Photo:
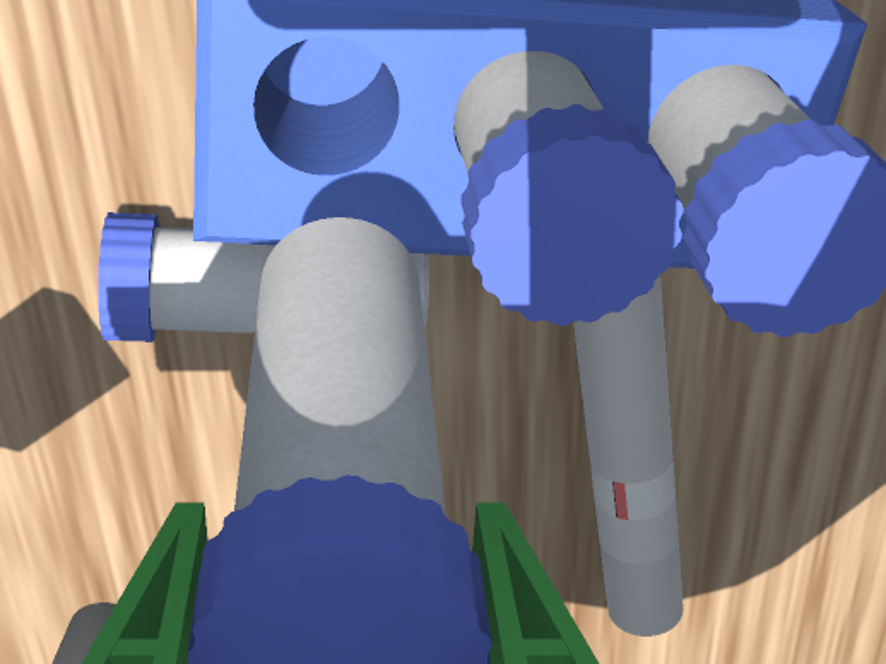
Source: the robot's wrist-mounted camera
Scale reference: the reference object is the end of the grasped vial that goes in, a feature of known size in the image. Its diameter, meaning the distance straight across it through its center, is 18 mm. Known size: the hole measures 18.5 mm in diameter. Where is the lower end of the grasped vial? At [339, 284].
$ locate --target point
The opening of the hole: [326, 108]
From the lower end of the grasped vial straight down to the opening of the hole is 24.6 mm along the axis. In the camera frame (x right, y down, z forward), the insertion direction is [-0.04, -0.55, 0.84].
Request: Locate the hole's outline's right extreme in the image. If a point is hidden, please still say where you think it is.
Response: [399, 102]
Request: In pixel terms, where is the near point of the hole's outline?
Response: [321, 36]
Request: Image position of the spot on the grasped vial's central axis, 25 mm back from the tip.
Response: [339, 414]
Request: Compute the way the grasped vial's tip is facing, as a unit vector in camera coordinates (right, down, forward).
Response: [0.00, -0.54, 0.84]
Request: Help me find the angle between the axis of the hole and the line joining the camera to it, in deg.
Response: 21.6
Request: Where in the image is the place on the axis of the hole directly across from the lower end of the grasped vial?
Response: [333, 193]
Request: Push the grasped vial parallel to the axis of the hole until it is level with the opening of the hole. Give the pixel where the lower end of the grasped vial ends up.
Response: [332, 190]
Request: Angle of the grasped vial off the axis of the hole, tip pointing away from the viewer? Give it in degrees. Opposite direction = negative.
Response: 0.3
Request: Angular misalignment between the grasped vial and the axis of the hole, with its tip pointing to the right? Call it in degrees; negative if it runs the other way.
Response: 2.2
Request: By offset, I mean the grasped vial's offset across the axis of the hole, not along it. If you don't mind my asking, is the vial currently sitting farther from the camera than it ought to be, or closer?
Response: farther
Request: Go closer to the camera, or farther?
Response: Closer.
